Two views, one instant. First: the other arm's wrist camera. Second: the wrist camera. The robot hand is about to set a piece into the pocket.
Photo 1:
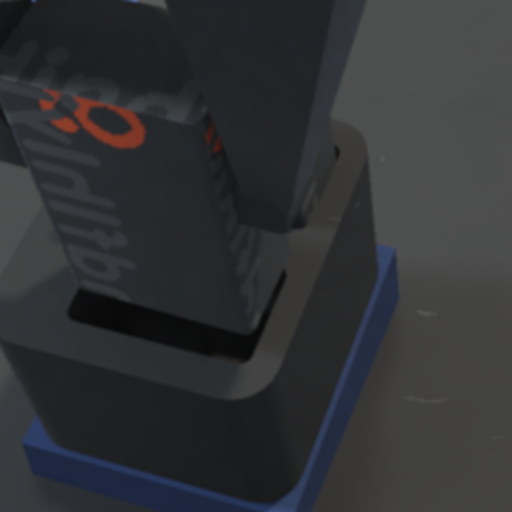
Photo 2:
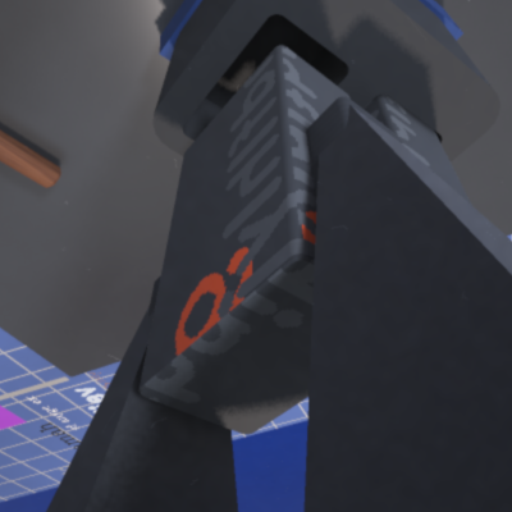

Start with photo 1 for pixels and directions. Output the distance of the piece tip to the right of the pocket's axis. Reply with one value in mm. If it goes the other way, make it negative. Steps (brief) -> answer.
Tip at [184, 266], pocket at [177, 293]
Gap along the axis ≈ 6.9 mm
Pushed straight in, it lands at [190, 288]
Its miss has a component of 14.3 px right
Scale that way ≈ 5.55 px/mm
Offset = 14.3 / 5.55 = 2.6 mm
So: 2.6
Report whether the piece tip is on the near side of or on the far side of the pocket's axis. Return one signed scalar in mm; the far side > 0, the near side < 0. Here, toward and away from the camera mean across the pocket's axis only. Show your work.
Photo 1: tip at [184, 266], pocket at [177, 293]
Photo 2: tip at [264, 127], pocket at [262, 101]
Let g be the gap along the axis, d the offset away from photo 1's camera, and s the offset to the right in photo 1
s ≈ 2.6 mm
In photo 1 it looks 4.1 mm out along the axis: 0.57 g + 0.82 d - 0.01 s = 4.1
In photo 2 it looks 0.2 mm across the axis (right is positive): 1.0 d - 0.03 s = 0.2
Solving: g = 6.8 mm, d = 0.3 mm
So: 0.3
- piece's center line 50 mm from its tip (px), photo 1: [128, 79]
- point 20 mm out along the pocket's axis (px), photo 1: [157, 229]
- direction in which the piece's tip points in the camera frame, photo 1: [0.05, 0.60, 0.80]
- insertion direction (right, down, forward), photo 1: [0.05, 0.60, 0.80]
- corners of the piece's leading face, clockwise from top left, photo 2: [279, 41], [352, 97], [251, 197], [181, 155]
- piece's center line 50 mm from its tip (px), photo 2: [268, 320]
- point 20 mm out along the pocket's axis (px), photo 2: [263, 152]
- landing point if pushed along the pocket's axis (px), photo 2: [263, 111]
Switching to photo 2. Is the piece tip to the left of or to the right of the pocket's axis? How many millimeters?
right, 0.2 mm
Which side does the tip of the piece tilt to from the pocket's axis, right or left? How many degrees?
0°
